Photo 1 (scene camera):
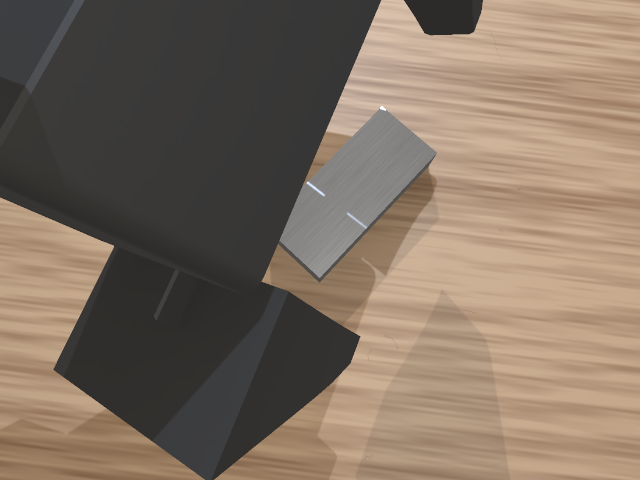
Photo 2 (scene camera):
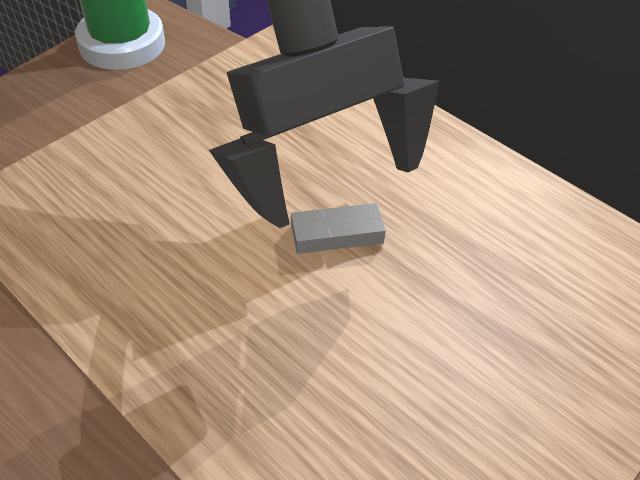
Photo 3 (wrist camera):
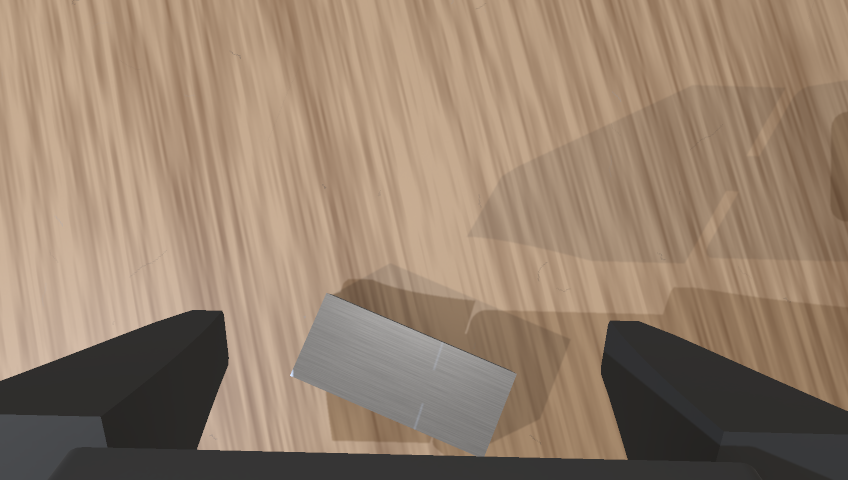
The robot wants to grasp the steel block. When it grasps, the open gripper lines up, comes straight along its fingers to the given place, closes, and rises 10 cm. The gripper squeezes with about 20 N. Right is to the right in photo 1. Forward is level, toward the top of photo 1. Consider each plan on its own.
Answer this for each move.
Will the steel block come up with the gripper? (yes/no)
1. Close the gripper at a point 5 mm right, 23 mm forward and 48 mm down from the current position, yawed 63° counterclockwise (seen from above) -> yes
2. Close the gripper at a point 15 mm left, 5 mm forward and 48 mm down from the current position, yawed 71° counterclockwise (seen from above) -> yes
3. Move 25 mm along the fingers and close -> no
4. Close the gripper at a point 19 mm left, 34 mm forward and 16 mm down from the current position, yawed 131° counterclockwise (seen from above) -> no
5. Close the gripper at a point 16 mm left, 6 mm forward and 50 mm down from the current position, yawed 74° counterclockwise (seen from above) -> yes
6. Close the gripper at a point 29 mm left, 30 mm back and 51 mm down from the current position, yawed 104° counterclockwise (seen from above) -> no
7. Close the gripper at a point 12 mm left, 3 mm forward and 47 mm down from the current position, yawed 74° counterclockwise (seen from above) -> yes
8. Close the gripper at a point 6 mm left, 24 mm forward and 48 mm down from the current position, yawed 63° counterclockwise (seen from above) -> yes
